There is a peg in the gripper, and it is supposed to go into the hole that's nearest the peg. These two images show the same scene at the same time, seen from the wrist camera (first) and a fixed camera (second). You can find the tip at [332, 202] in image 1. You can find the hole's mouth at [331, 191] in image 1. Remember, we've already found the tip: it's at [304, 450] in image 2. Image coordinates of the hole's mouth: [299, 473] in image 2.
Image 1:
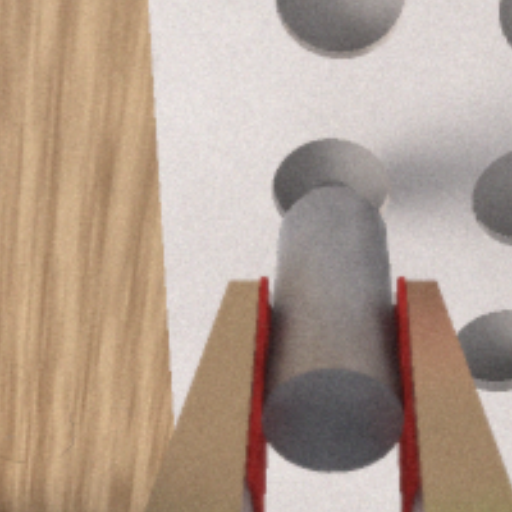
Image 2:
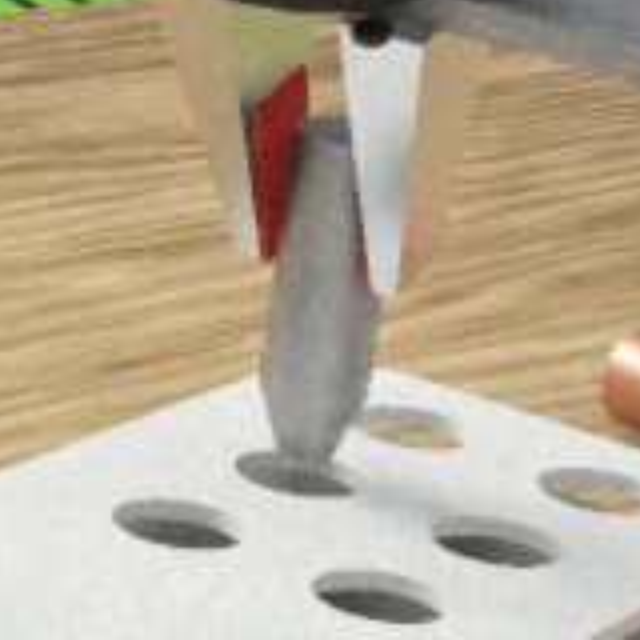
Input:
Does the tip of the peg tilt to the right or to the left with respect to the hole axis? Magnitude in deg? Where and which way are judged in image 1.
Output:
0 degrees
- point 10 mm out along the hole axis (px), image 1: [331, 228]
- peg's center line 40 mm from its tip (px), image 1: [332, 405]
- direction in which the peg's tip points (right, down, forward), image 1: [0.00, -0.50, 0.87]
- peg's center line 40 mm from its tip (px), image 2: [347, 149]
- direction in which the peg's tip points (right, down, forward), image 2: [-0.14, 0.98, 0.12]
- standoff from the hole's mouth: 0.0032 m
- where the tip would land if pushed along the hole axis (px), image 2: [300, 474]
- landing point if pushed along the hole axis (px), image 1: [332, 191]
